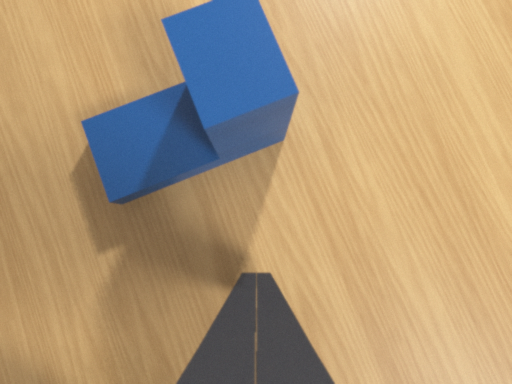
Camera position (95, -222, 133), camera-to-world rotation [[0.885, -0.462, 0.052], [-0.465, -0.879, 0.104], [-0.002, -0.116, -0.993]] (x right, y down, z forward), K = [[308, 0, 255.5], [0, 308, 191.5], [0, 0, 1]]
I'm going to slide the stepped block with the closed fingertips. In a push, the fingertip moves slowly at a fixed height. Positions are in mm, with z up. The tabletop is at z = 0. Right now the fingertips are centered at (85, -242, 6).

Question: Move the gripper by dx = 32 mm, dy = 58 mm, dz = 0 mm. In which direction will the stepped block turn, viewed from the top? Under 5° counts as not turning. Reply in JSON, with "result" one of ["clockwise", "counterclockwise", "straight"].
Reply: {"result": "counterclockwise"}

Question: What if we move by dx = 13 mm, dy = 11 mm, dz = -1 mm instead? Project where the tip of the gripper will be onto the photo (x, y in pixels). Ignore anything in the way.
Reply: (271, 245)
